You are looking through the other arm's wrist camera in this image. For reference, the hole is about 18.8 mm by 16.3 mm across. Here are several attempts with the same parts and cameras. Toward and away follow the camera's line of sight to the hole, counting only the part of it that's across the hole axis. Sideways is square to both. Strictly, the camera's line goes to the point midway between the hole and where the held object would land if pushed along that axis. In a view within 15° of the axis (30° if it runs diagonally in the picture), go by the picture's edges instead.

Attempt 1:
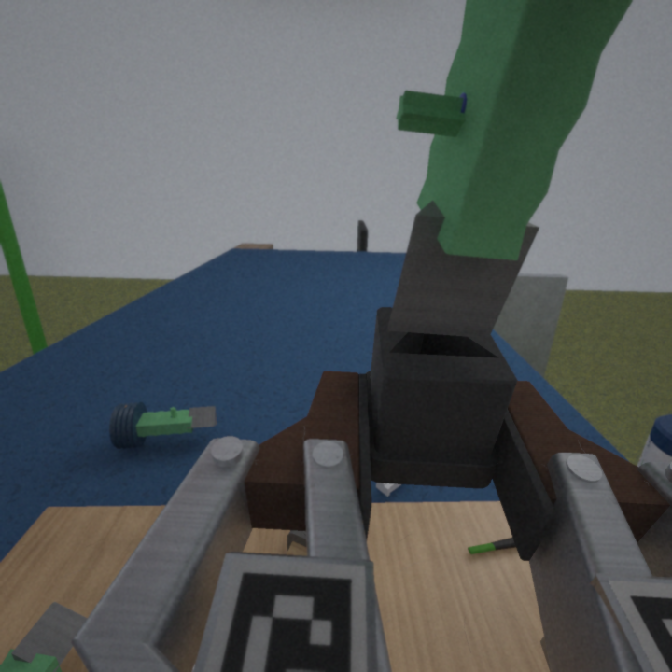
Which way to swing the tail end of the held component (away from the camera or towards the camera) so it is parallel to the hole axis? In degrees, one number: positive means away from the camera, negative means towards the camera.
5
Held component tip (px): (431, 317)

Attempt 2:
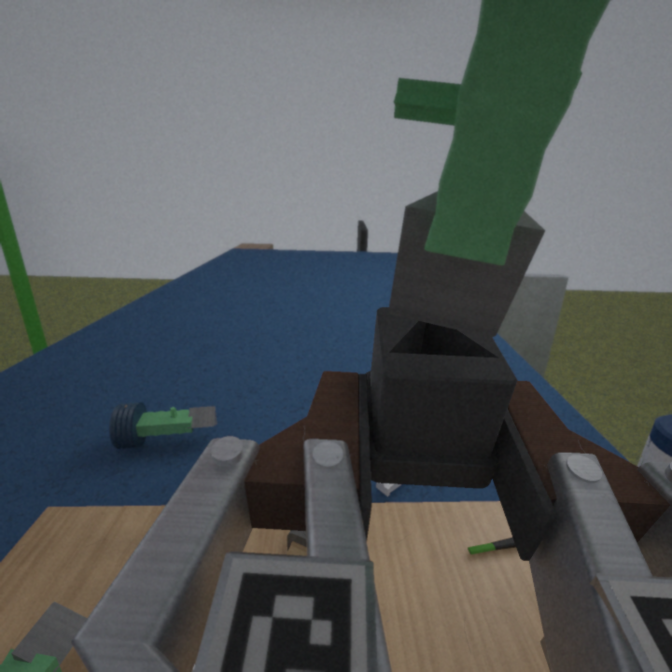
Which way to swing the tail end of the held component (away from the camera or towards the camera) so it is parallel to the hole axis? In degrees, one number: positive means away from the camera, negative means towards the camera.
14
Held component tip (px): (443, 307)

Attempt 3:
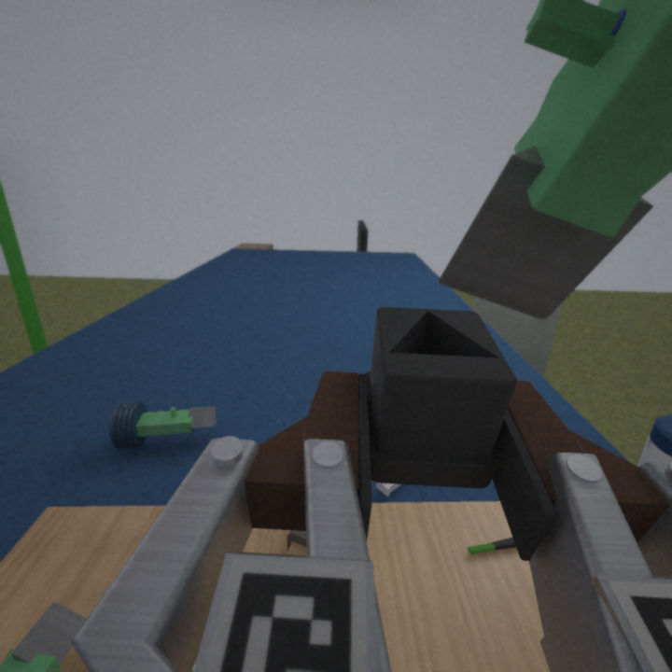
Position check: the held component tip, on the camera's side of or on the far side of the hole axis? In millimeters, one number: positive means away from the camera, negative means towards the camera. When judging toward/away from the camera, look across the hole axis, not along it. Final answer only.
0
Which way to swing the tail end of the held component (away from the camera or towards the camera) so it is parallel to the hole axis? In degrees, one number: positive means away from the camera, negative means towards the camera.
11
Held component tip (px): (488, 282)

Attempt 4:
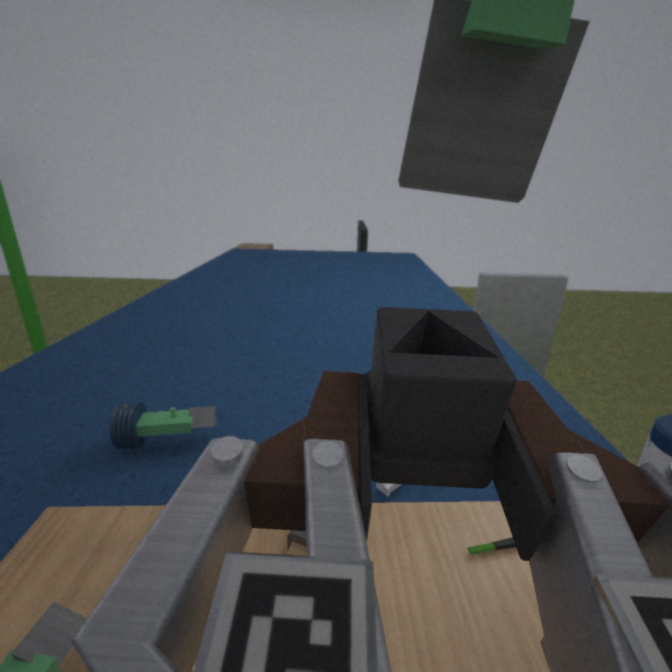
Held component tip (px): (450, 188)

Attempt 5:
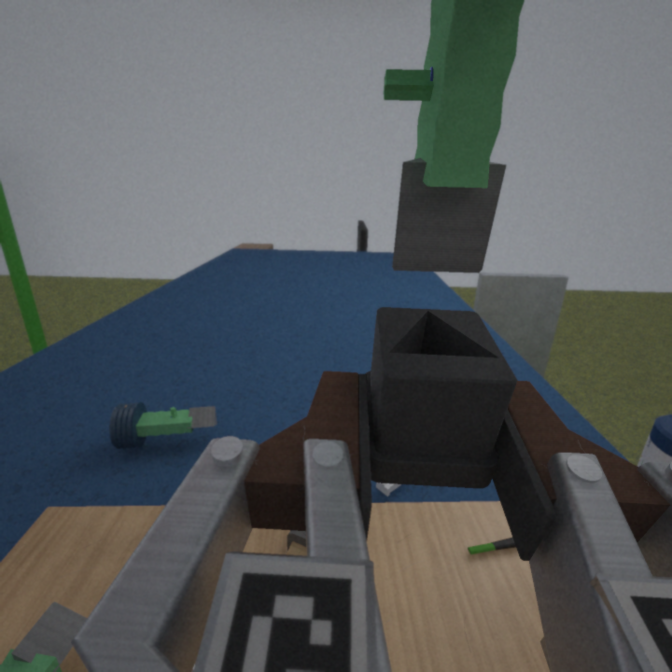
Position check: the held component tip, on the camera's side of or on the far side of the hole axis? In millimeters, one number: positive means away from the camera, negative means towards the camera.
16
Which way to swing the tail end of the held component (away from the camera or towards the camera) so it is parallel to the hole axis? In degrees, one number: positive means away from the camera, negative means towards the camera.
0
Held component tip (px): (431, 263)

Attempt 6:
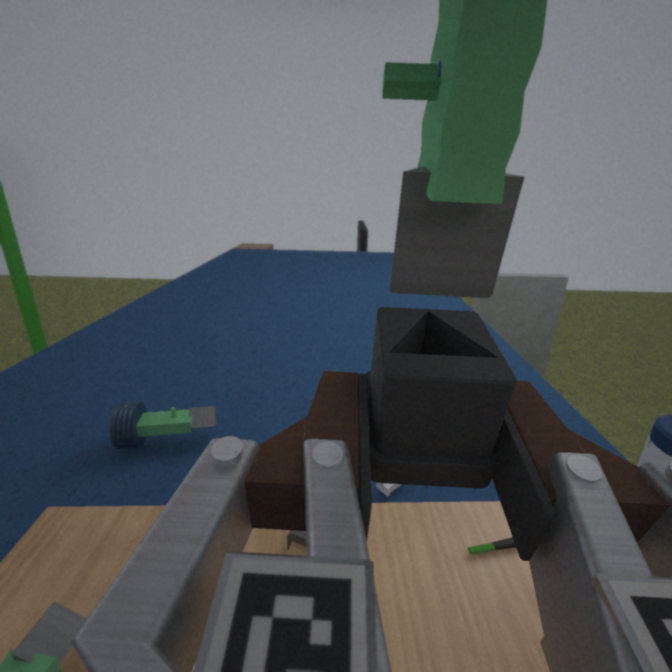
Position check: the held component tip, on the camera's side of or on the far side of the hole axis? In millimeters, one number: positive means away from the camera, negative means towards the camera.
5
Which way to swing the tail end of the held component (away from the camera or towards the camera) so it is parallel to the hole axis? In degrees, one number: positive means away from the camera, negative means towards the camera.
0
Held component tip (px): (435, 284)
